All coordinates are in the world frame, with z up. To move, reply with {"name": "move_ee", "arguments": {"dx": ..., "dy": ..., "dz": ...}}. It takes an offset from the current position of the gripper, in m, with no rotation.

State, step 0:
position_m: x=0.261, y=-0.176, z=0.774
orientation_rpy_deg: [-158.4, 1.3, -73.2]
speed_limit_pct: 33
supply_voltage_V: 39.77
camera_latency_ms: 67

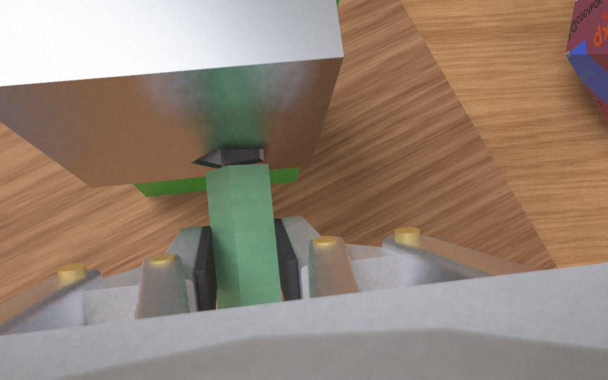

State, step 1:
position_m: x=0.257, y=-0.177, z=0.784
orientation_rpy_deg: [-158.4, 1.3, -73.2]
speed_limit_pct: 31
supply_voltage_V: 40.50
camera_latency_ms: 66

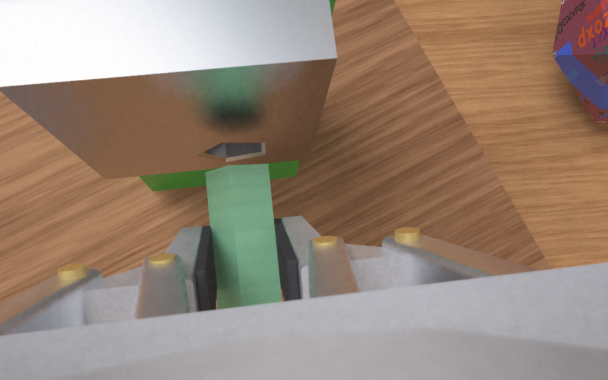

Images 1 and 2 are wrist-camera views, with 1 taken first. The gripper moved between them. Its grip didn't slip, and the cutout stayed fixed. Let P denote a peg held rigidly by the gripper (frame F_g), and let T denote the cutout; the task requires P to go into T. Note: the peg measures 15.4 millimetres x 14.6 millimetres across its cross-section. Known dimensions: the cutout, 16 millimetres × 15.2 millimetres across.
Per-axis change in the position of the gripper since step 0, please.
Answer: x=-0.004, y=-0.001, z=0.010

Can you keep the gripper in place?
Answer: {"name": "move_ee", "arguments": {"dx": 0.000, "dy": 0.000, "dz": 0.000}}
